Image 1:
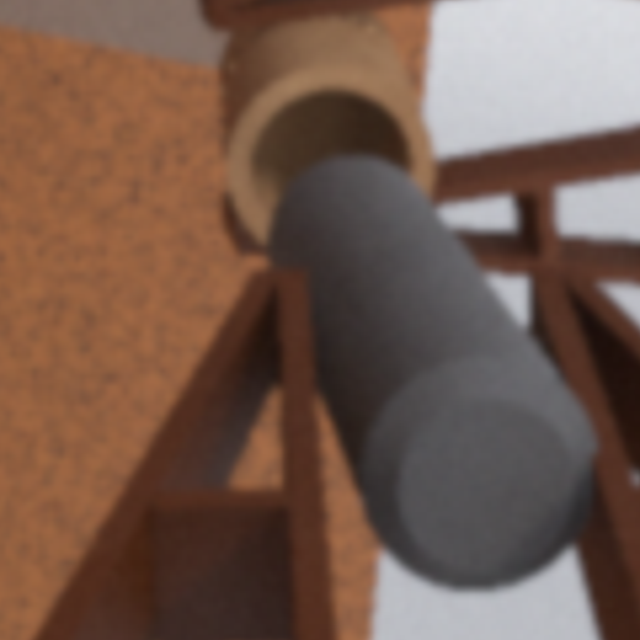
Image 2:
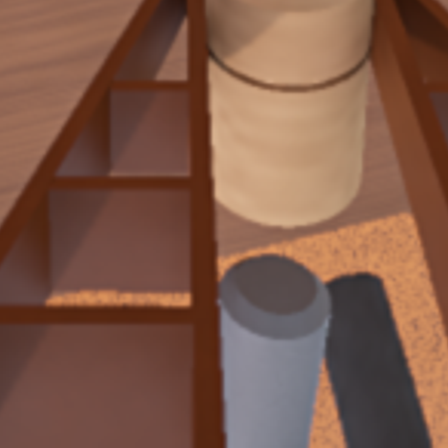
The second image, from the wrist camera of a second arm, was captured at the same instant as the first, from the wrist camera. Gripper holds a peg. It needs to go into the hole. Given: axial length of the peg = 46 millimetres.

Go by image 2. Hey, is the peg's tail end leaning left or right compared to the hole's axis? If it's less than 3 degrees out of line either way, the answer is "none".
left
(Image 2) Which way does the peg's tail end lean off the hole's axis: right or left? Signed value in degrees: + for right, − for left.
-5
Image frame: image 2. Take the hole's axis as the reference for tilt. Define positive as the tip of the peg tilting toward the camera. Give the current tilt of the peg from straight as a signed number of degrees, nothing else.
-4
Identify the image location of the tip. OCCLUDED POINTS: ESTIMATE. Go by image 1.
(349, 235)
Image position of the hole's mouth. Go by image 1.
(331, 166)
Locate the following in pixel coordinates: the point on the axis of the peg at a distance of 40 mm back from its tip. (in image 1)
(463, 444)
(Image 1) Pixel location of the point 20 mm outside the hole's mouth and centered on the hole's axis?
(356, 264)
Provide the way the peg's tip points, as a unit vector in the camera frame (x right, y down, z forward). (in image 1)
[-0.10, -0.09, 0.99]
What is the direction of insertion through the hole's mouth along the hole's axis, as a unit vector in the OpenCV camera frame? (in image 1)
[-0.05, -0.19, 0.98]
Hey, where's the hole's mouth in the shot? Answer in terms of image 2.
(281, 167)
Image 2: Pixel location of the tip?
(276, 283)
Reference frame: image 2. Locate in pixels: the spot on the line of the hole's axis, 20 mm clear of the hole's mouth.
(275, 323)
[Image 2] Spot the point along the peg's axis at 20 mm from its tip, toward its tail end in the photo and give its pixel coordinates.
(254, 436)
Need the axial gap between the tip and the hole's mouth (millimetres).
15 mm
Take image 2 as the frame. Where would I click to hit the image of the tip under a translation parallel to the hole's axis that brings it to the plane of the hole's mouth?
(281, 167)
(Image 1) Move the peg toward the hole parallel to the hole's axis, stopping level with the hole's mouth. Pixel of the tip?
(331, 165)
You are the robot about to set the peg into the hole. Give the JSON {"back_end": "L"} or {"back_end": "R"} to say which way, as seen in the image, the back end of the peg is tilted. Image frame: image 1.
{"back_end": "R"}
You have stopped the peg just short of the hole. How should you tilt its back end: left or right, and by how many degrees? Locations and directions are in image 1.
Left, 4°
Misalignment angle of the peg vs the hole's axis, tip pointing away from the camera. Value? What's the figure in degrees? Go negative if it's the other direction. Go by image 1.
5
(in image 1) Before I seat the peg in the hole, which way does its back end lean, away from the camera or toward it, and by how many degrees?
Toward the camera, by 5 degrees.
